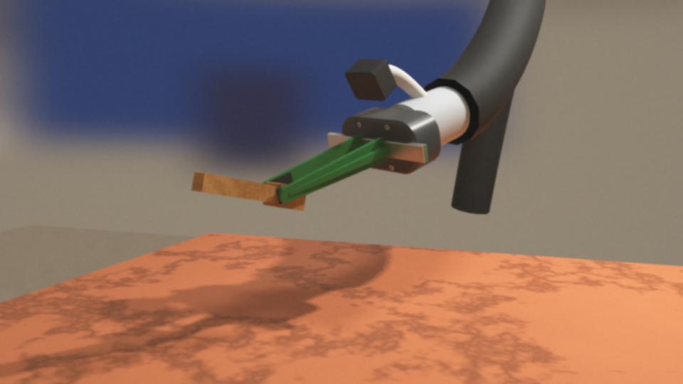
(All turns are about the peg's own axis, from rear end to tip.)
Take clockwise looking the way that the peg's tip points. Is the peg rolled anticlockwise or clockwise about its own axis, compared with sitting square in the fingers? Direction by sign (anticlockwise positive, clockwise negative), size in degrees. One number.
-4
